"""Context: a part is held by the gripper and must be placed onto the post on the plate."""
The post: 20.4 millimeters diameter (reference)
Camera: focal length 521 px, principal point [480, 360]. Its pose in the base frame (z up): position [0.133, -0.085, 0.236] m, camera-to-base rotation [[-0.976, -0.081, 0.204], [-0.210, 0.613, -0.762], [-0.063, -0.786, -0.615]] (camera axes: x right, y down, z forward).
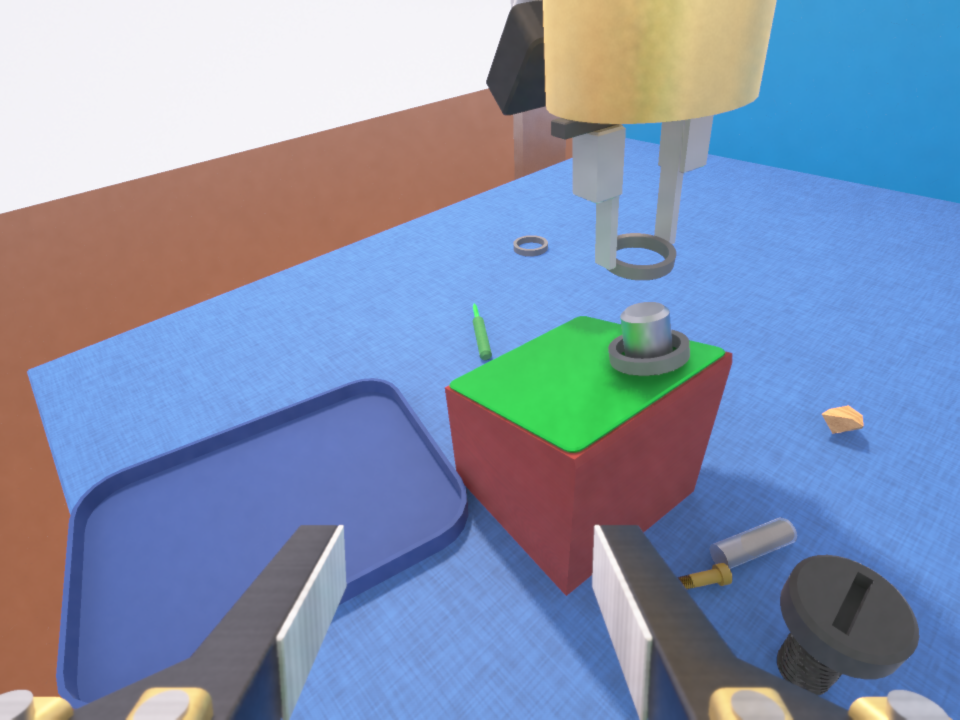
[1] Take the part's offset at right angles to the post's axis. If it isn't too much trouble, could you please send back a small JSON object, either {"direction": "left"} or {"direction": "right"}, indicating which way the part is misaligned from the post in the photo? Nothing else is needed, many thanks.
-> {"direction": "left"}

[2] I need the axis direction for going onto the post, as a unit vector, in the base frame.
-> [-0.21, 0.18, -0.96]

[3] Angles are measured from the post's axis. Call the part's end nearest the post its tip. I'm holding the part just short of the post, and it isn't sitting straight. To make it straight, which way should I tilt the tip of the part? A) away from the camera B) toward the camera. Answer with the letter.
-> B

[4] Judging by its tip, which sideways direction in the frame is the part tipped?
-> Left

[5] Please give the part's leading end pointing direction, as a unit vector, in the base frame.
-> [0.02, -0.06, -1.00]

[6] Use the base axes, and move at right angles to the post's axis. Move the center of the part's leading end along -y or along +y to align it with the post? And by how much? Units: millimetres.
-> +y, 40.2 mm

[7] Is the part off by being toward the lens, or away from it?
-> Away from the lens, 40.9 mm.

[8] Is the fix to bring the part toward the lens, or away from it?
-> Toward the lens, 40.9 mm.
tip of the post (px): [644, 309]
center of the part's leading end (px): [637, 261]
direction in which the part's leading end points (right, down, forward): [0.06, 0.75, 0.66]
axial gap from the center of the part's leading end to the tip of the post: 8.7 mm
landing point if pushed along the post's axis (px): [639, 278]
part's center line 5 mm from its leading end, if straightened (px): [636, 251]
